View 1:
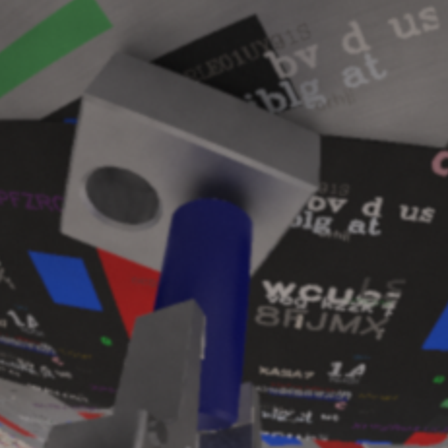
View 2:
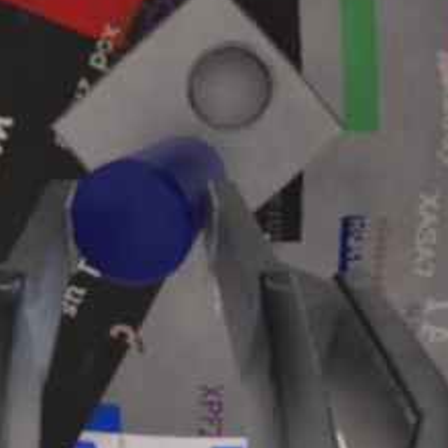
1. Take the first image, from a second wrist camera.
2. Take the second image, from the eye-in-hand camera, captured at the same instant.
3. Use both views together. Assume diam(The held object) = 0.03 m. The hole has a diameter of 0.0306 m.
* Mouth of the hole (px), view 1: (120, 200)
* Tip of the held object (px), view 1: (212, 222)
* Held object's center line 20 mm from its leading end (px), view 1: (206, 269)
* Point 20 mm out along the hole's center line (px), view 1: (102, 238)
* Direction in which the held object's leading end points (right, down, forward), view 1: [0.11, -0.79, 0.60]
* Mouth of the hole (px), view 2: (232, 86)
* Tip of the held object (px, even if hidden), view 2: (185, 176)
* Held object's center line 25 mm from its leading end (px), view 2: (171, 188)
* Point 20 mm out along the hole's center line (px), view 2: (236, 84)
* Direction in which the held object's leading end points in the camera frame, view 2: [0.27, -0.13, 0.95]
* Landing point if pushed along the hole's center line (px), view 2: (186, 174)
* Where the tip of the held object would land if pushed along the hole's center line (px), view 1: (214, 212)

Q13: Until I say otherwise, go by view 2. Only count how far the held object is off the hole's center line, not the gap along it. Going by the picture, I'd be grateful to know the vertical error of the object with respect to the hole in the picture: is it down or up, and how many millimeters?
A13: Down, 33.1 mm

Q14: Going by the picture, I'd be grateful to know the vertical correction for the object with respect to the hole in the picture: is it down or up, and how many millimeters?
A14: Up, 33.1 mm

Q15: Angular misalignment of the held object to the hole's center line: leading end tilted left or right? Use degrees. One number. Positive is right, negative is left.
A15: 8
